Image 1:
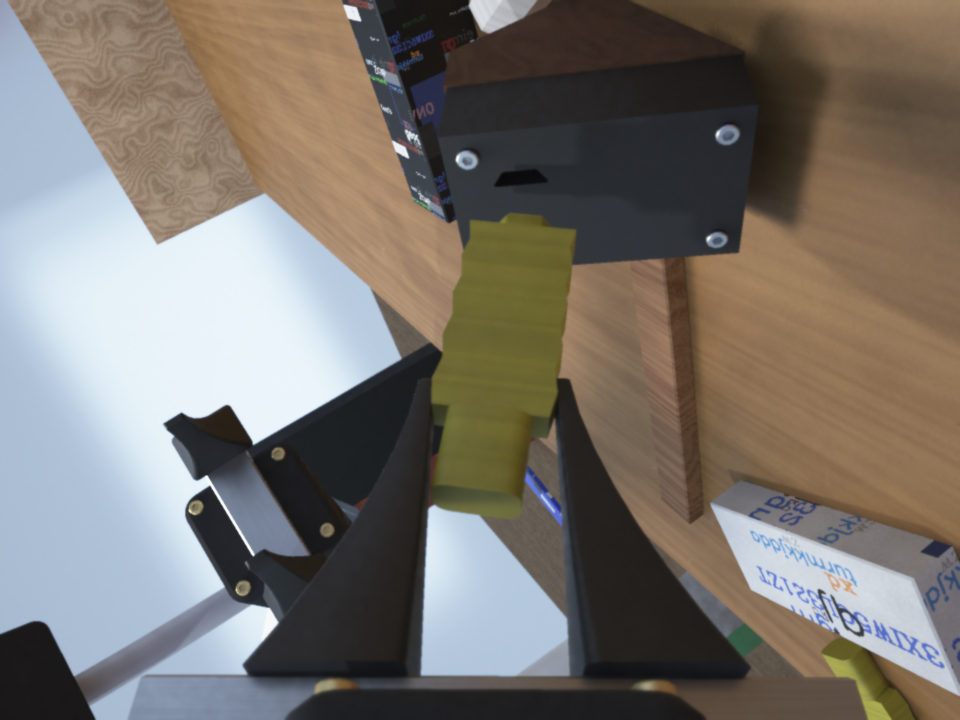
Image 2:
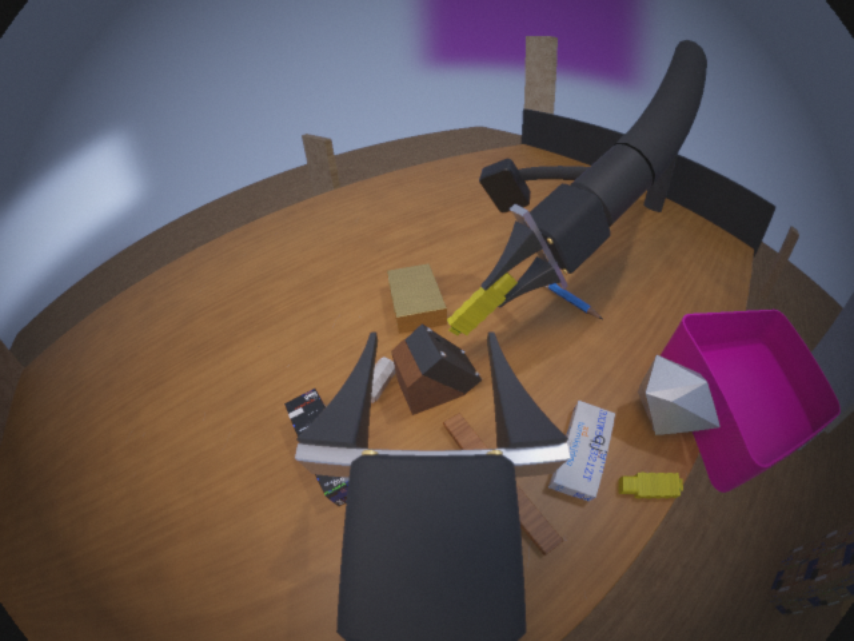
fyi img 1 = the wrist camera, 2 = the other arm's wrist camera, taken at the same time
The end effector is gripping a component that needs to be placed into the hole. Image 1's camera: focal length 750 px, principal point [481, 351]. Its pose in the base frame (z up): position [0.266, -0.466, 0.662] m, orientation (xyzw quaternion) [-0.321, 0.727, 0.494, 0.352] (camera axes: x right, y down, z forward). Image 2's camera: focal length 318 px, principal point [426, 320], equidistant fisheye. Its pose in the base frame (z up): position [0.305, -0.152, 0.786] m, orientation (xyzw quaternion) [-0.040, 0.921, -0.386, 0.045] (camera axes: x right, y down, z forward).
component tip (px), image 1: [525, 220]
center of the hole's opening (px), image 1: [520, 177]
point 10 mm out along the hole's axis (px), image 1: [518, 206]
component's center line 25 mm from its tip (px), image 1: [509, 311]
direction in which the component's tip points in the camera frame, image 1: [0.16, -0.79, 0.59]
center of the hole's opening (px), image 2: [439, 340]
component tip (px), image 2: [452, 332]
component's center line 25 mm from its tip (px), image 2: [474, 311]
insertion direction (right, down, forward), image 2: [-0.71, 0.66, 0.23]
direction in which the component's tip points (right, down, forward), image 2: [-0.67, 0.66, 0.34]
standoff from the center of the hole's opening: 13 mm
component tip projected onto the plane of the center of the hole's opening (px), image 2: [441, 342]
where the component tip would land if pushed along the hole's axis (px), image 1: [526, 182]
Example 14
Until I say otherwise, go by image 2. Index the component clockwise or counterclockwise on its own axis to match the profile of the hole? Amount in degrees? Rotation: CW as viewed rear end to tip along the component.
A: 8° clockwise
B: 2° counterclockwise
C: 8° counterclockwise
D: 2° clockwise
C
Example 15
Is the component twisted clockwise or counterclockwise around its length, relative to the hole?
clockwise
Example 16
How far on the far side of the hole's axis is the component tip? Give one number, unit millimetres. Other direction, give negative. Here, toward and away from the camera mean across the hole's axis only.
0
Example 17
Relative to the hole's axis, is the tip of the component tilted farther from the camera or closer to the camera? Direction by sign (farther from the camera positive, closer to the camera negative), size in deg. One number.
7
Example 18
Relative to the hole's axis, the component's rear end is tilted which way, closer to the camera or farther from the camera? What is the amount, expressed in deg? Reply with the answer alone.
7° closer
